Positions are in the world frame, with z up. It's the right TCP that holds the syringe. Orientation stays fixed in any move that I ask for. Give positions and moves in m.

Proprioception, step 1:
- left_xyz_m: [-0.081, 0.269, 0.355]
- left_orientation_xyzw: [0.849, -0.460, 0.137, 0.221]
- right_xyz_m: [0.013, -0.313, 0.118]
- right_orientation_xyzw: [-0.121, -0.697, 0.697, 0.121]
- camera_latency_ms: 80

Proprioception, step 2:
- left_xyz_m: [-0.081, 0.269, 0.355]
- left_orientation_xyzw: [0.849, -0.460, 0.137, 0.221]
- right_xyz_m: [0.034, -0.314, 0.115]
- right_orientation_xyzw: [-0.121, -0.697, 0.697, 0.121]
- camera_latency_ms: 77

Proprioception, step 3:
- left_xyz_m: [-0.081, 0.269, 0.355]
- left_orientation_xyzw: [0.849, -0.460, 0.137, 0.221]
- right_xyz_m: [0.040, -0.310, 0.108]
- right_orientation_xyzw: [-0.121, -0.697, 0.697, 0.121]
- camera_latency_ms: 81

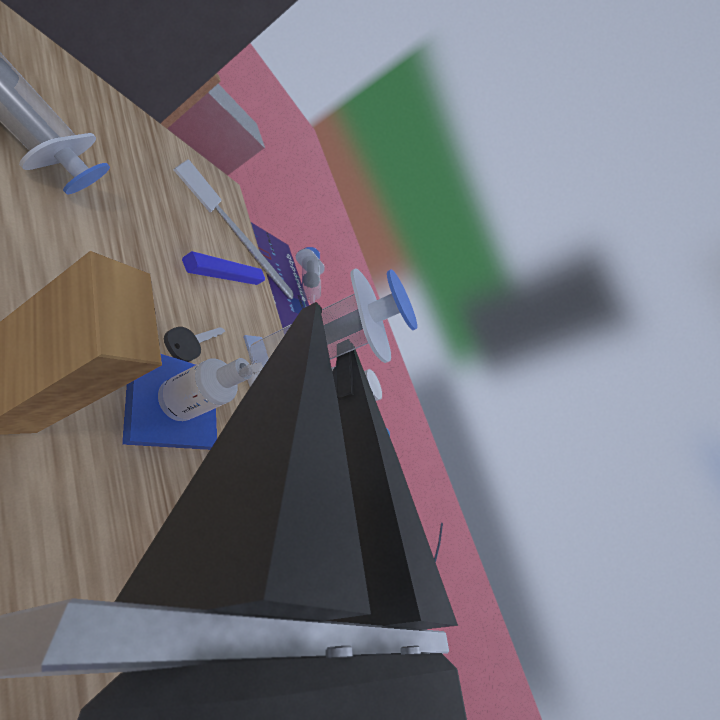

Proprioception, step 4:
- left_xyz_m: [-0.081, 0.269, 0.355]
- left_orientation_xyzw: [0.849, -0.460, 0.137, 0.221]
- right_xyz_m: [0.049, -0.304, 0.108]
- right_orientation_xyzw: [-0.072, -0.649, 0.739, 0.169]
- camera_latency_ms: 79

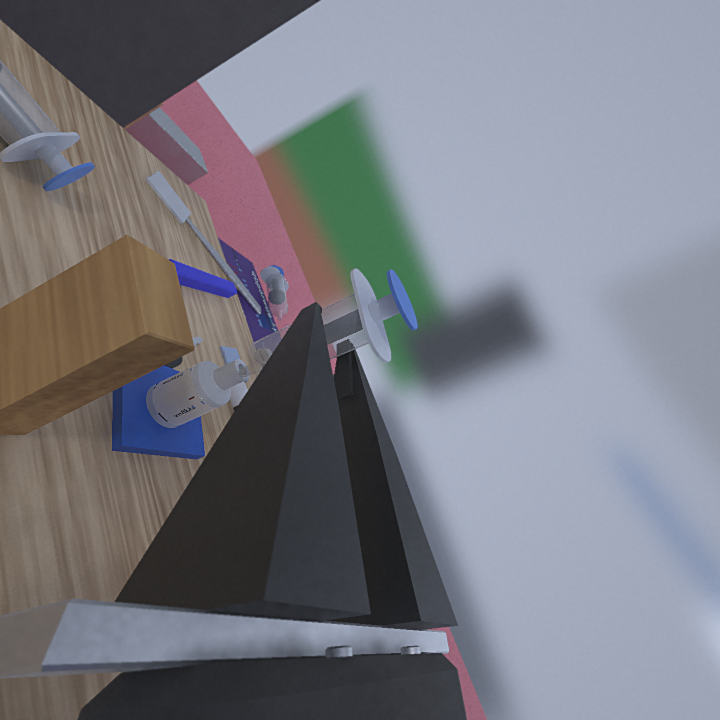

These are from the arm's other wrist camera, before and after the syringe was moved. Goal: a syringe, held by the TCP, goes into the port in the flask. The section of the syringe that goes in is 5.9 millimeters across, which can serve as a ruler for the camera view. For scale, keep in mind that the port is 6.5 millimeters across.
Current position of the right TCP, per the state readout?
[0.049, -0.304, 0.108]
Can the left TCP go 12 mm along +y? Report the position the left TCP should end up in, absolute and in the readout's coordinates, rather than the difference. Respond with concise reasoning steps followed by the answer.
Now at [-0.081, 0.269, 0.355]
Move by [0.000, 0.012, 0.000]
x: -0.081 + 0.000 = -0.081
y: 0.269 + 0.012 = 0.281
z: 0.355 + 0.000 = 0.355
Final answer: [-0.081, 0.281, 0.355]
